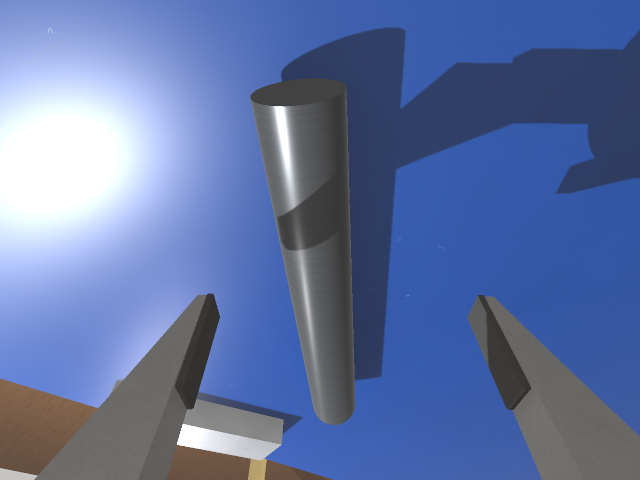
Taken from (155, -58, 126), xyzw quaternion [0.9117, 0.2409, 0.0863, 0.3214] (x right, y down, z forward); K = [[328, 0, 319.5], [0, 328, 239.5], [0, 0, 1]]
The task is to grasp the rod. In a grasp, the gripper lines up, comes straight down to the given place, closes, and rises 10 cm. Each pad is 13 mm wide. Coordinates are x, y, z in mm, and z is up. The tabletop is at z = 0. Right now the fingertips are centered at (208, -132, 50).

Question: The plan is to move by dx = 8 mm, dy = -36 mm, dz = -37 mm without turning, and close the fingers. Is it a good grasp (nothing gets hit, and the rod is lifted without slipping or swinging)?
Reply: Yes
